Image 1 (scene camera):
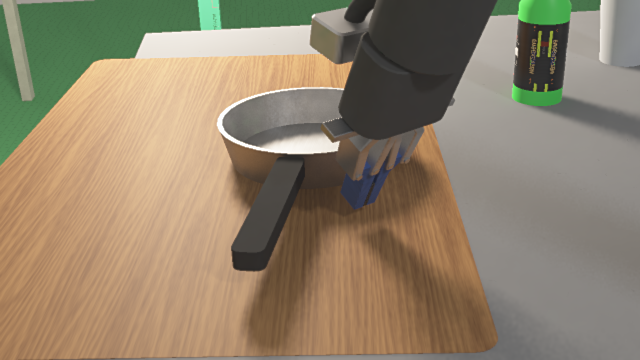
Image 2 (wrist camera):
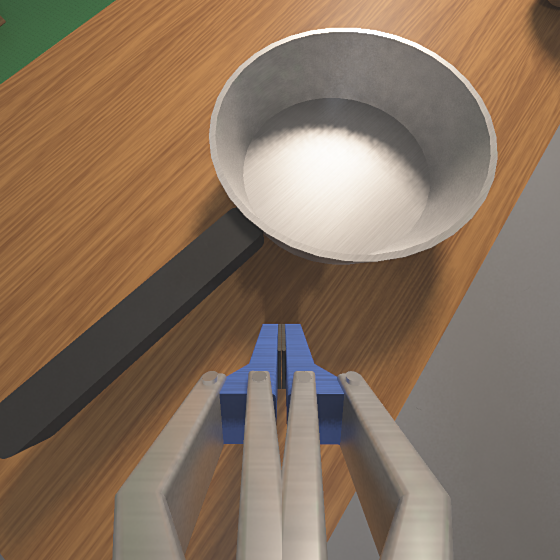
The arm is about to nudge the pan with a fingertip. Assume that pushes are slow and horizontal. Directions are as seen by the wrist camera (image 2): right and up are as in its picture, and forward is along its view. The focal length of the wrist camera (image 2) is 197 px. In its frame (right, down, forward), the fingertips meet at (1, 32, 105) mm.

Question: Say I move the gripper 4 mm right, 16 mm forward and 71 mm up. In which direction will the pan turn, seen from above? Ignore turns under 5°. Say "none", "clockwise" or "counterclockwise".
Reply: clockwise

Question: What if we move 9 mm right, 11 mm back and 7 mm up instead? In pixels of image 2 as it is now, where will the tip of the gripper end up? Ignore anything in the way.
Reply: (300, 331)

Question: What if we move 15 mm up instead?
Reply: (281, 311)

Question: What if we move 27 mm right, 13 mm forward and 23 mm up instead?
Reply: (326, 294)

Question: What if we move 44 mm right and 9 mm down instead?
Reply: (363, 356)
